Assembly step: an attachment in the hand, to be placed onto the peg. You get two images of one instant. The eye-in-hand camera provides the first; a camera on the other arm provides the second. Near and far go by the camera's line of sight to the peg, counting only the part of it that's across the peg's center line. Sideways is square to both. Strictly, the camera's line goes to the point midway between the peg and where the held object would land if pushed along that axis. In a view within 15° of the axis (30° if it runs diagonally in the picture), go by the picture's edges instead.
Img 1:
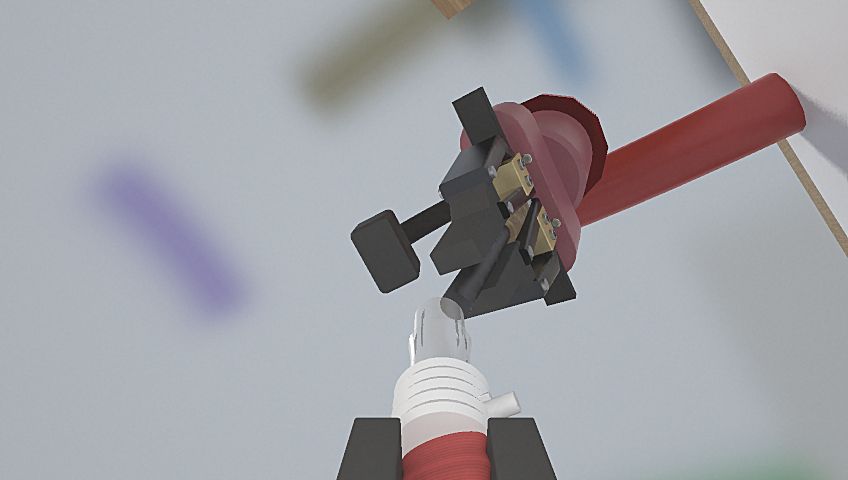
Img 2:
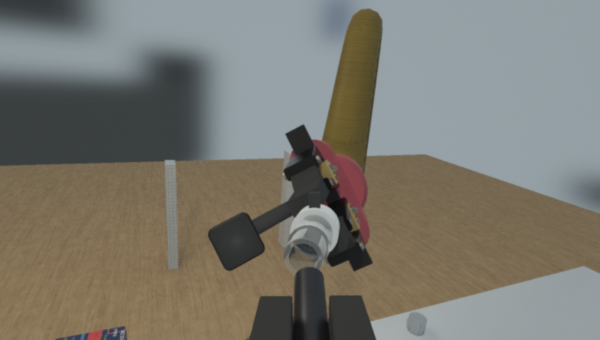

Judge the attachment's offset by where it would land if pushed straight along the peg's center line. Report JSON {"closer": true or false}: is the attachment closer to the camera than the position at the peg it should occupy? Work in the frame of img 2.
{"closer": true}
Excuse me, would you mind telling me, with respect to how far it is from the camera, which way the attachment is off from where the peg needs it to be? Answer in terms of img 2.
Too near the camera
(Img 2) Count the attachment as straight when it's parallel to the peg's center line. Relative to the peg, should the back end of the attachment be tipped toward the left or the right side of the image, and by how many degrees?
Toward the left side, 8 degrees
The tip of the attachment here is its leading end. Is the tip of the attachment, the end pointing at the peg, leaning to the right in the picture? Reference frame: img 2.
No
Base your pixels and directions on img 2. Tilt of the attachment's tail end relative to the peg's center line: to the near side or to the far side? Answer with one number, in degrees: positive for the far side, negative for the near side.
19
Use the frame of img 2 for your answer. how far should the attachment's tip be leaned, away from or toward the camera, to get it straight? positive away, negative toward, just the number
+19°
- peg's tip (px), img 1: (454, 306)
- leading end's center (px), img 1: (439, 317)
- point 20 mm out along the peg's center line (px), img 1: (431, 344)
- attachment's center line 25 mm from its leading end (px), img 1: (441, 375)
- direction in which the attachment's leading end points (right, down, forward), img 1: [0.01, -0.38, 0.92]
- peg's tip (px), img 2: (309, 278)
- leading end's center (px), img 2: (303, 258)
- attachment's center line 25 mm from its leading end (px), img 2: (312, 237)
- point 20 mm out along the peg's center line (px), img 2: (307, 241)
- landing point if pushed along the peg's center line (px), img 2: (303, 276)
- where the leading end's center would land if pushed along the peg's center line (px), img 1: (449, 301)
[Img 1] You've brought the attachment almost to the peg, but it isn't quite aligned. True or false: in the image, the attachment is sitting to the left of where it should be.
True
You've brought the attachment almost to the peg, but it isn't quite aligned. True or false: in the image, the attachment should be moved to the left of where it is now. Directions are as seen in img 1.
False
